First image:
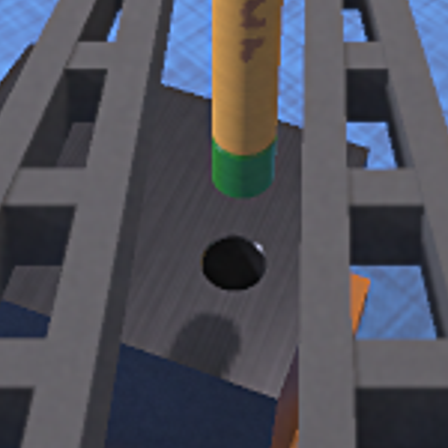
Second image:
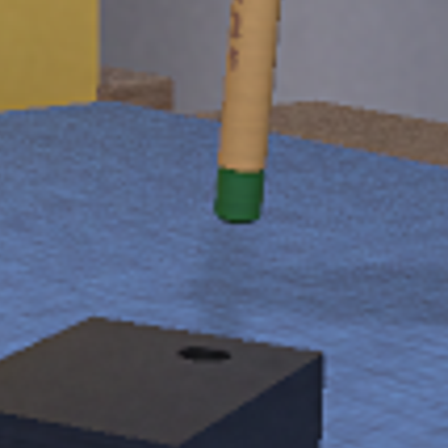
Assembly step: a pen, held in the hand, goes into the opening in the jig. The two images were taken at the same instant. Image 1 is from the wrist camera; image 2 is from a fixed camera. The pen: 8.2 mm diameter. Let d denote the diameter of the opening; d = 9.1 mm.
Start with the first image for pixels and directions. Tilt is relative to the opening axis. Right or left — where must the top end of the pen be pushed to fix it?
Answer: It must be pushed to the right.
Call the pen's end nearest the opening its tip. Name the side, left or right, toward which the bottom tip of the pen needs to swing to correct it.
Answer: left
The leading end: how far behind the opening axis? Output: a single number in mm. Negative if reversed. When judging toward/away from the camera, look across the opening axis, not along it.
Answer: -5.0
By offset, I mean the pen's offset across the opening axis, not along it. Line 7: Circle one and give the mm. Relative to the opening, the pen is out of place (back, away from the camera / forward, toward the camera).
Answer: Forward, toward the camera, 5.0 mm
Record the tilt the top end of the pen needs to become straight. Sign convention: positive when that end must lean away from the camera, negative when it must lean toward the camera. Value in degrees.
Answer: 3°
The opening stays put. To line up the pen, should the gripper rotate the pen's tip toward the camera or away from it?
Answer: Rotate the tip 3° toward the camera.
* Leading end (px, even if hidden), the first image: (242, 176)
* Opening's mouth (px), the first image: (233, 262)
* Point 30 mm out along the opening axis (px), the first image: (248, 116)
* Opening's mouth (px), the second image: (204, 354)
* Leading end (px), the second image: (237, 219)
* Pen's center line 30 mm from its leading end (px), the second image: (252, 47)
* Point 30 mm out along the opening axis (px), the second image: (209, 184)
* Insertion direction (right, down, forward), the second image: [0.00, 0.98, 0.18]
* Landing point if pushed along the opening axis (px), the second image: (232, 356)
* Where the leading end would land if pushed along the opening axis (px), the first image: (231, 292)
